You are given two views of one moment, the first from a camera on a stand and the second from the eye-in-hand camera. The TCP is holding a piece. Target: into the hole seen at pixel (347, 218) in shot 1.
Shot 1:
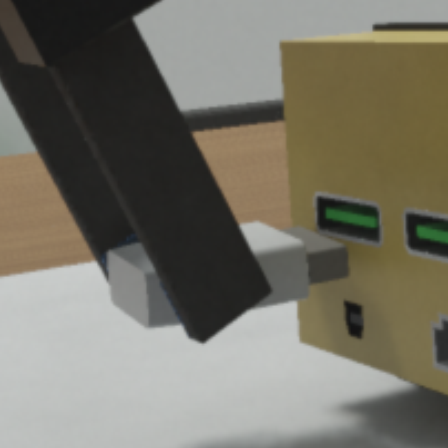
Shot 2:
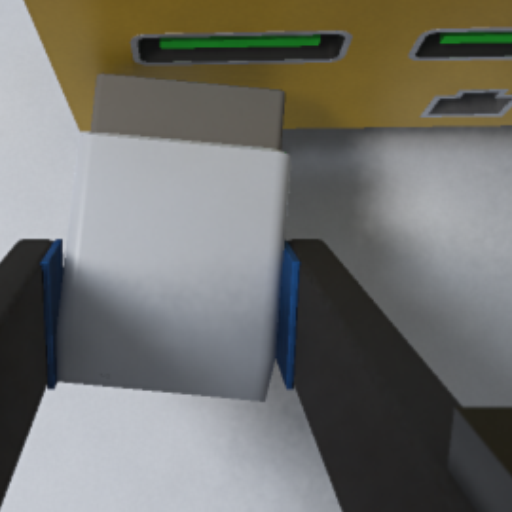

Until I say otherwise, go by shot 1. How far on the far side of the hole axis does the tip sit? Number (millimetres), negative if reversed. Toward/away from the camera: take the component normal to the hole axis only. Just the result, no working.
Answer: 8.6
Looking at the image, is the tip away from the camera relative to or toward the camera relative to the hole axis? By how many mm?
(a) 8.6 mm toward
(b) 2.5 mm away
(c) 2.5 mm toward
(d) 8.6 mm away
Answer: d
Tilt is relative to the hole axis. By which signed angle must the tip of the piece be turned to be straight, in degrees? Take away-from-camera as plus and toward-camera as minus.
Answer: +6°
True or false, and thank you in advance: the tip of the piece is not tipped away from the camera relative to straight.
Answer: True
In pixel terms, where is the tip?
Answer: x=323, y=250
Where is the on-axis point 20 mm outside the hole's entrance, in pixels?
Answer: x=269, y=231
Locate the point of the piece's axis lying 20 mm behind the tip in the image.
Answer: x=242, y=266
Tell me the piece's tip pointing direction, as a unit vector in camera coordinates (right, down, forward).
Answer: [0.89, -0.07, 0.45]
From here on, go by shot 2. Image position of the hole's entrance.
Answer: x=239, y=48
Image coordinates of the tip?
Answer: x=190, y=90
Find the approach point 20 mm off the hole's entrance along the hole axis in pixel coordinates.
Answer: x=241, y=181
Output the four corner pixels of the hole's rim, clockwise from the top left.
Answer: x=136, y=37, x=347, y=33, x=337, y=59, x=140, y=62
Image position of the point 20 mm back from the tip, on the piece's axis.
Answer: x=178, y=215
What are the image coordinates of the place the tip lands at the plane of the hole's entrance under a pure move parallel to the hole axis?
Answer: x=190, y=72
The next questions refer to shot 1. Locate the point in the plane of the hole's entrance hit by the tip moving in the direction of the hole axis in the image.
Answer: x=334, y=248
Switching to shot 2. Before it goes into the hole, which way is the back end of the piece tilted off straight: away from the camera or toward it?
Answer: The back end is tilted 2° away from the camera.
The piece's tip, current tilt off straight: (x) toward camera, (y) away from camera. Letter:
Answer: x
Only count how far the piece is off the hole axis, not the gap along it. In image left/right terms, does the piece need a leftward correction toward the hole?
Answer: No
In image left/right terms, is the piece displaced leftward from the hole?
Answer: Yes
